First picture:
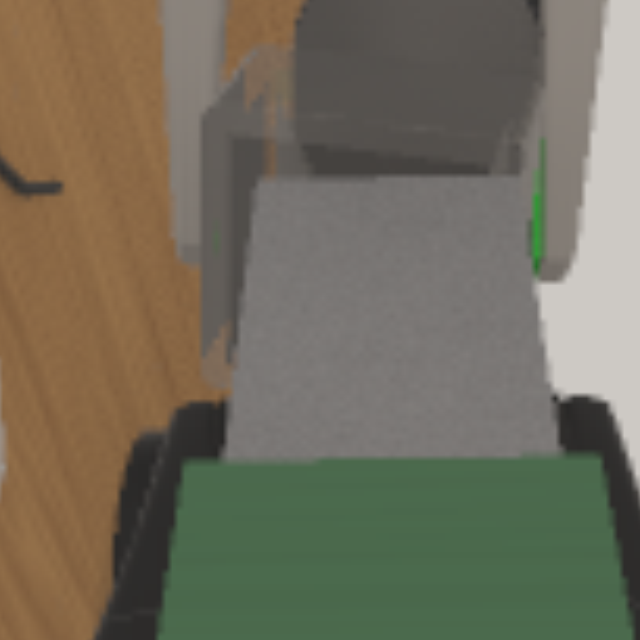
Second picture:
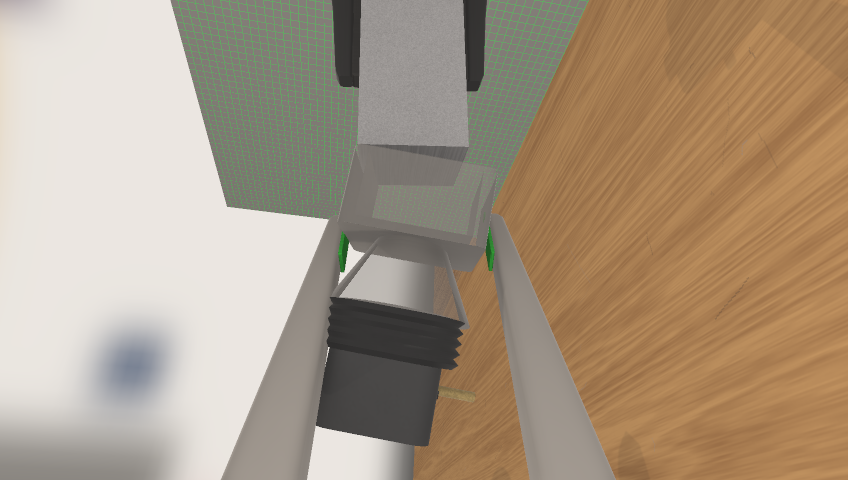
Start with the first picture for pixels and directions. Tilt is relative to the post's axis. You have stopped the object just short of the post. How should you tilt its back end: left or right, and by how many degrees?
Left, 11°
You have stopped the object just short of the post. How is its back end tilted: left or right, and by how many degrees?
Right, 11°
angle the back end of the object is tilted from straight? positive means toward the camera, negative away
-2°
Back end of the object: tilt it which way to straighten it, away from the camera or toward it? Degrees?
Toward the camera, 2°
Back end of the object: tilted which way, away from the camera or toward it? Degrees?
Away from the camera, 2°
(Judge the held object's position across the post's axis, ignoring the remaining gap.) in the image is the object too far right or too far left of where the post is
too far left
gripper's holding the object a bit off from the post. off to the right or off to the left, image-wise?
to the left
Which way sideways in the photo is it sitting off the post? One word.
left
